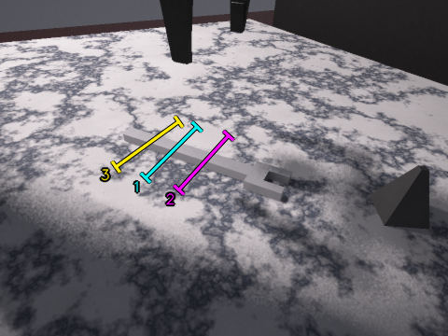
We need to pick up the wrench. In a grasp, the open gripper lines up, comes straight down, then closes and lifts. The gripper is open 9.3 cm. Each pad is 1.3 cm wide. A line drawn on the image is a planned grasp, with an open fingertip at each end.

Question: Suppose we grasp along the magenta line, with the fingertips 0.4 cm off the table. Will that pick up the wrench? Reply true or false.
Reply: true
